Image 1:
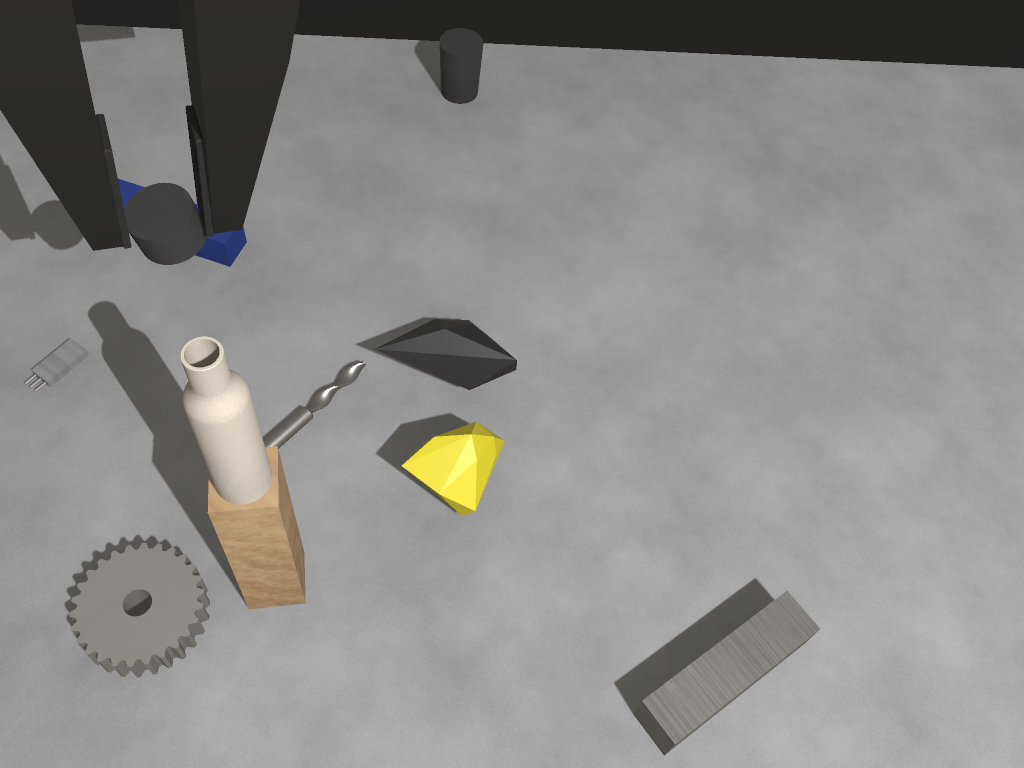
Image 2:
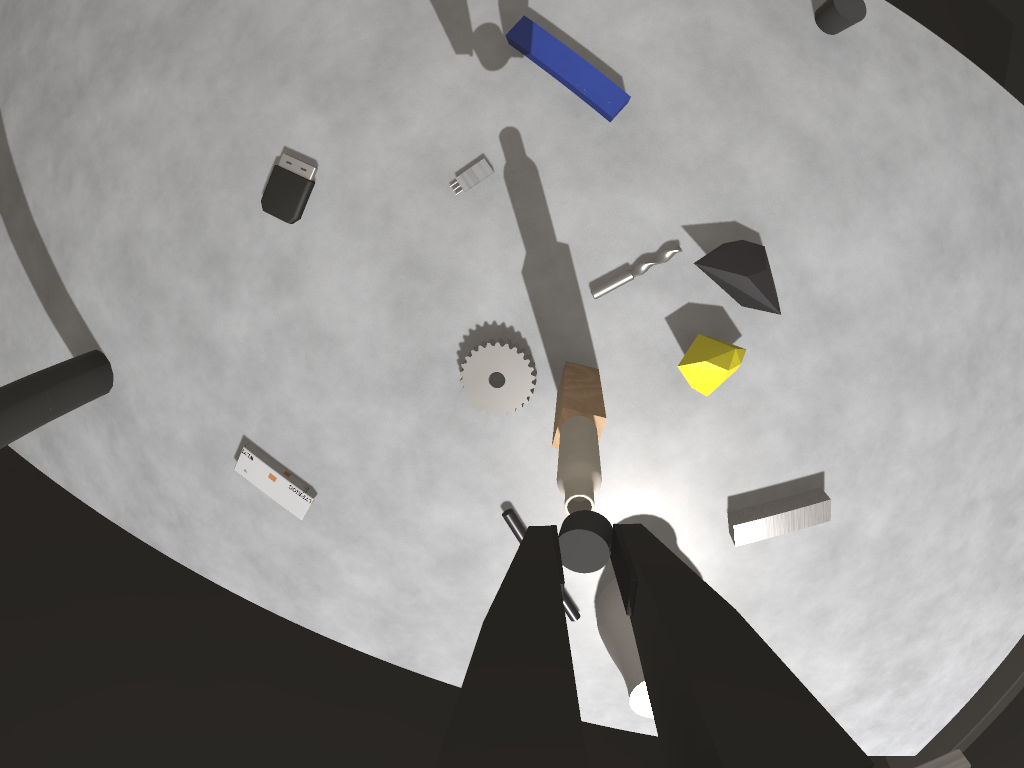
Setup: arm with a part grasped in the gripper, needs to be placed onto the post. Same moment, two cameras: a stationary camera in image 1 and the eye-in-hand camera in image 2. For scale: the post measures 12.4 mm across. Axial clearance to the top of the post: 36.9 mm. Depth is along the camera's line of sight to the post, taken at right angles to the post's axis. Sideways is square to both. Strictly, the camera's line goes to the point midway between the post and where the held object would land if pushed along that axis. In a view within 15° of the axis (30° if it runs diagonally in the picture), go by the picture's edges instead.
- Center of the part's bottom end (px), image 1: (174, 237)
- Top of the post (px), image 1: (201, 353)
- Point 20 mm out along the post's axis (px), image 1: (188, 311)
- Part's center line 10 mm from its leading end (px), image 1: (160, 214)
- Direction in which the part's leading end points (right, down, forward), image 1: [0.05, 0.45, 0.89]
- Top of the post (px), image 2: (579, 507)
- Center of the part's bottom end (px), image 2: (587, 531)
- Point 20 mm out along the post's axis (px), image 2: (579, 533)
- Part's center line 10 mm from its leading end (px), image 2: (582, 549)
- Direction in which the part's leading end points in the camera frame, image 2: [0.25, -0.32, 0.91]
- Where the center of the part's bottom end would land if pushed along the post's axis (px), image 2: (585, 481)
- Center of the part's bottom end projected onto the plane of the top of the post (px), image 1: (200, 319)
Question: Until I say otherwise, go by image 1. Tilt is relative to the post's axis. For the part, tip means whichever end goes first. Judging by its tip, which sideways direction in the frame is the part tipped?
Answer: Right
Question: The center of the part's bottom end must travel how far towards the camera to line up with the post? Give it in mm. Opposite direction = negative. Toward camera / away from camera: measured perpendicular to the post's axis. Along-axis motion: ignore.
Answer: 12
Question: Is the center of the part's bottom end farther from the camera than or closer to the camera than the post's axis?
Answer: Farther
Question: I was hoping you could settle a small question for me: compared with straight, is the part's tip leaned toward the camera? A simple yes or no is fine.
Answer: No
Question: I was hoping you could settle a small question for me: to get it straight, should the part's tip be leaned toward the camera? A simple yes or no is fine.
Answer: Yes
